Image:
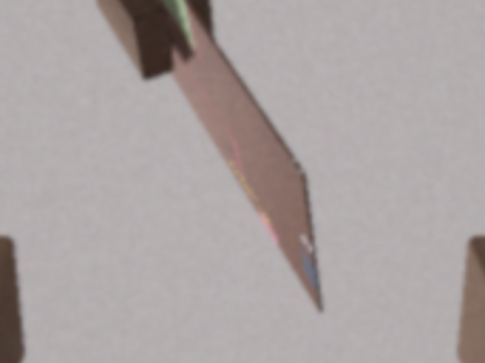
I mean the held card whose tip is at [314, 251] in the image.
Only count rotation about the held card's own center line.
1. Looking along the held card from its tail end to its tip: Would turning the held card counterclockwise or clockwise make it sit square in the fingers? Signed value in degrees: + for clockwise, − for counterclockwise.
-6
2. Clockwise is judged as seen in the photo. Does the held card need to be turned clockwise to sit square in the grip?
yes
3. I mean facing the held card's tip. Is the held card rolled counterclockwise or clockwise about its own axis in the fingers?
counterclockwise
